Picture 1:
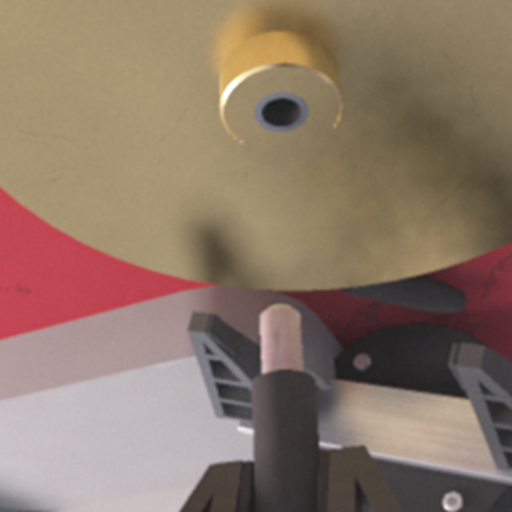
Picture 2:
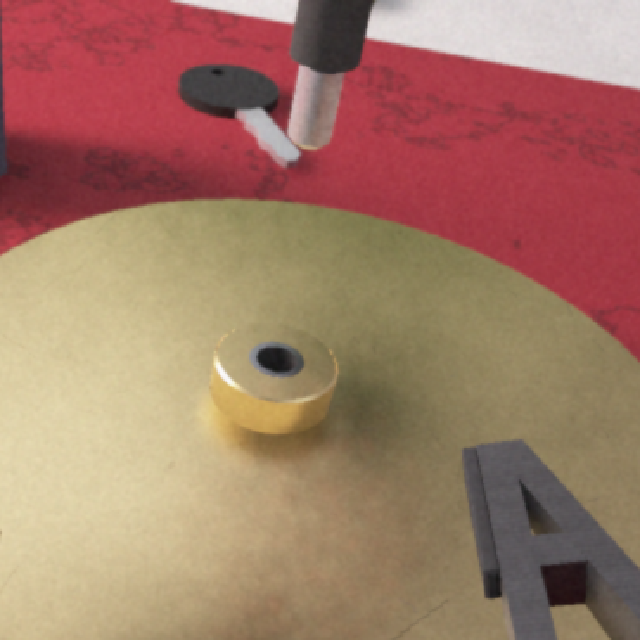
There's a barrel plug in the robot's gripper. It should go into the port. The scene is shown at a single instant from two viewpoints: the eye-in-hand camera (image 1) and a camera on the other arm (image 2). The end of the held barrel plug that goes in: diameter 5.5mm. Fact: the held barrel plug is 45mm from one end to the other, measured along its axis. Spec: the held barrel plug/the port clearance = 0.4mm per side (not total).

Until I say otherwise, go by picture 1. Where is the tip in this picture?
[279, 311]
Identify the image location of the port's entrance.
[281, 112]
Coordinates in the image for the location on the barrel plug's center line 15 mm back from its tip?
[284, 411]
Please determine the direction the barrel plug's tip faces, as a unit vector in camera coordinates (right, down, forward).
[-0.04, -0.92, 0.39]
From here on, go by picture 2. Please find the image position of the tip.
[307, 142]
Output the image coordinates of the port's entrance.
[276, 359]
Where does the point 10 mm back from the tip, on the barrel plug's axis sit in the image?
[322, 65]
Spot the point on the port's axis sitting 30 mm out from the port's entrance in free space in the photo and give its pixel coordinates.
[312, 182]
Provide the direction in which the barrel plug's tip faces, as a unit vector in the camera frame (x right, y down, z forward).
[-0.10, 0.73, 0.68]
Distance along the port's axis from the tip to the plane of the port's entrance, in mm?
35 mm
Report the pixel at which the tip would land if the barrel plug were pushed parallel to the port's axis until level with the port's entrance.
[266, 356]
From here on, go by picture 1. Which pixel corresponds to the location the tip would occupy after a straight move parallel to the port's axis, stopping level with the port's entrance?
[271, 113]
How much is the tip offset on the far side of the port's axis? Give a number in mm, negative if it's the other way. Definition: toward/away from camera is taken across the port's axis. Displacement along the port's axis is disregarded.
0
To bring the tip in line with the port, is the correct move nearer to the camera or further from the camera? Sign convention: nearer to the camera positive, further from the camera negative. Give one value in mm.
0
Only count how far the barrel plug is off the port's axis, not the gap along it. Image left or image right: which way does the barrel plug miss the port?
Image left
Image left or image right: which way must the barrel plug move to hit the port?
Image right
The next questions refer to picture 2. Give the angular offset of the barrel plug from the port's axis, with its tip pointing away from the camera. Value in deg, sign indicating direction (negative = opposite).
0
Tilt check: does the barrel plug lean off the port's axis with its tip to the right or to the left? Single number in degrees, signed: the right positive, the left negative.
0
